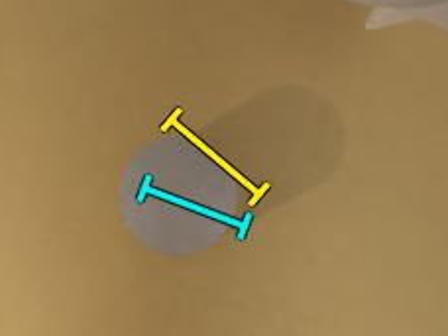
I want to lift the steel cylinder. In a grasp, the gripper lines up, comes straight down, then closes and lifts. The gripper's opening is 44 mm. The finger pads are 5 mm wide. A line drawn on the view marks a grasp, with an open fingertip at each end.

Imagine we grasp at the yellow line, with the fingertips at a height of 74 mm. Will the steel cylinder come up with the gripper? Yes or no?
No
